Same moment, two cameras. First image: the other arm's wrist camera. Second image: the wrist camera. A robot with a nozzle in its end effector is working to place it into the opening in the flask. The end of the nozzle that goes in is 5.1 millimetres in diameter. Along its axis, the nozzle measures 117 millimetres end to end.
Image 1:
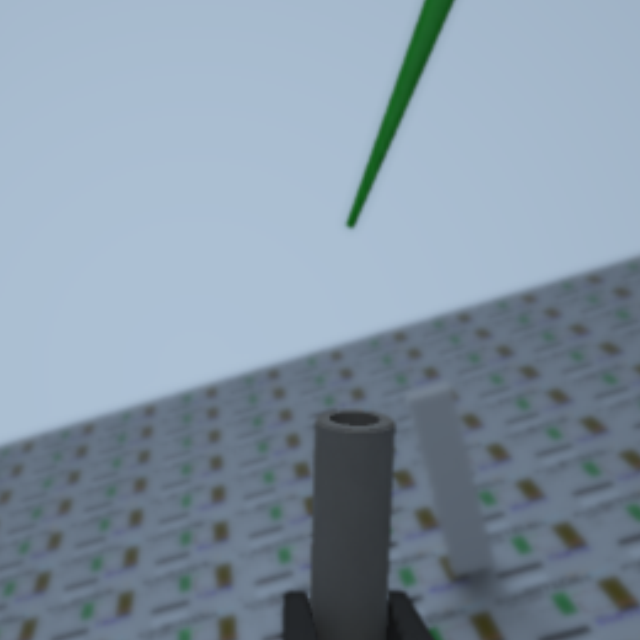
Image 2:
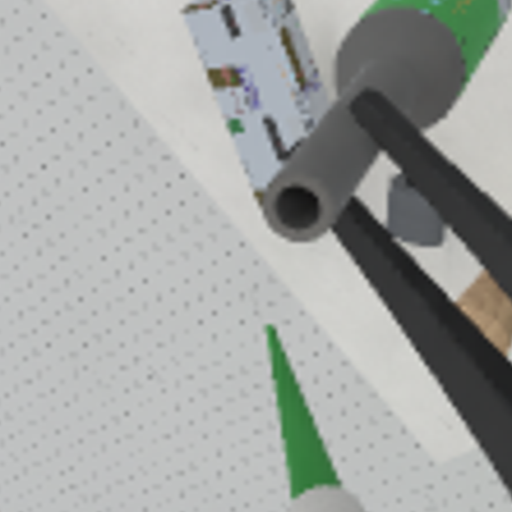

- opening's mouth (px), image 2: [297, 207]
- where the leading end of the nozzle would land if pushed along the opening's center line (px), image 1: [342, 434]
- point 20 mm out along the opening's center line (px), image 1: [360, 247]
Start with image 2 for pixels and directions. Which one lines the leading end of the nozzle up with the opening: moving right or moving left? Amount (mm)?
3 mm left
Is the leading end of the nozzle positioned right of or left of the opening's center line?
right
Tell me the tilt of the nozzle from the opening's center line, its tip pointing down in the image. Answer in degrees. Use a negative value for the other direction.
6
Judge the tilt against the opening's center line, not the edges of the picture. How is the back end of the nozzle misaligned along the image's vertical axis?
Tilted up
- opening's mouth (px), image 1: [354, 418]
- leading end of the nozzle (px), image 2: [269, 327]
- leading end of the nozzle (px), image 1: [349, 227]
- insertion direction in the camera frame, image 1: [0.00, 0.97, 0.22]
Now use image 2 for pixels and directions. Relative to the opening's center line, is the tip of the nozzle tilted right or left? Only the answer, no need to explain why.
left
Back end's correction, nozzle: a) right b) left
b
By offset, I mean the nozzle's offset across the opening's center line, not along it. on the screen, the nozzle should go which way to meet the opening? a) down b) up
b
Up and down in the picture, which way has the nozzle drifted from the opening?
Down
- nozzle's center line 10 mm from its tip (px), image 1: [385, 135]
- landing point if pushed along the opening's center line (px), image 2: [316, 258]
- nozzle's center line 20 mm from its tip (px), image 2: [286, 387]
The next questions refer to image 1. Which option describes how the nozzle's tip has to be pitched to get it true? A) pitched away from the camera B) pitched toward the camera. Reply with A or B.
B
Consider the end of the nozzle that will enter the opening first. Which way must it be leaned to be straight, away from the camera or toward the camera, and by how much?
Toward the camera, 6°
